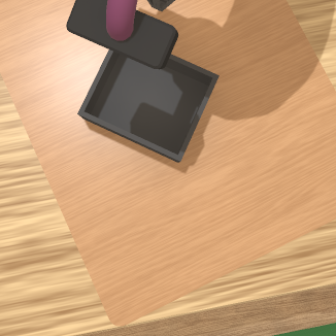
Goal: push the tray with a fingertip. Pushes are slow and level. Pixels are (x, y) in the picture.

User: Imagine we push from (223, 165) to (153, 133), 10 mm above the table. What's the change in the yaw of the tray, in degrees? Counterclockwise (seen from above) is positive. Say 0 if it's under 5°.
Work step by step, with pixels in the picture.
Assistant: In the picture, it goes mostly left.
The center of mass is at (149, 99).
The push's line passes below the center of mass.
Pushing left, below the center of mass, turns it clockwise.
Answer: -16
